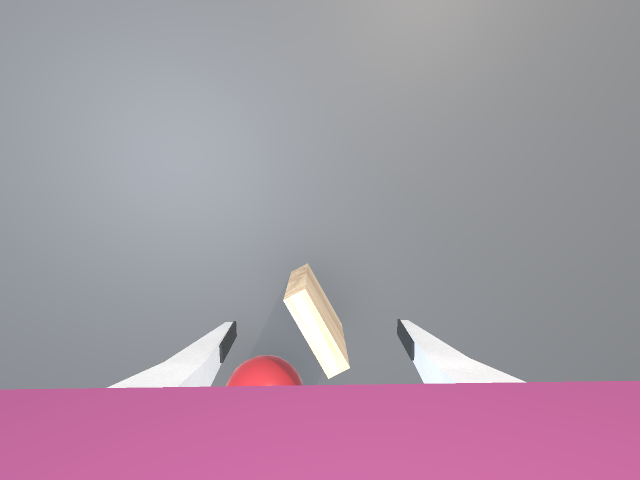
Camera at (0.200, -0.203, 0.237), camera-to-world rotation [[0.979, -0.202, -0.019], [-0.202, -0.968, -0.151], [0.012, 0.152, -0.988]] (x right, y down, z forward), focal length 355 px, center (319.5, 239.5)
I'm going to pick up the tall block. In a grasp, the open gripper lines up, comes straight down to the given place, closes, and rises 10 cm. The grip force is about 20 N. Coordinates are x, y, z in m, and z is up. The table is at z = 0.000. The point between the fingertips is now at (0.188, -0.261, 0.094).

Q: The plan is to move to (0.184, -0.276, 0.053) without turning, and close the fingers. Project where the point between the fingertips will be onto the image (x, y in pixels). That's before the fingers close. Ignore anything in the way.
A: (313, 324)

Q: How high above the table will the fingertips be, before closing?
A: 0.053 m

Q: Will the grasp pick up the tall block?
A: Yes
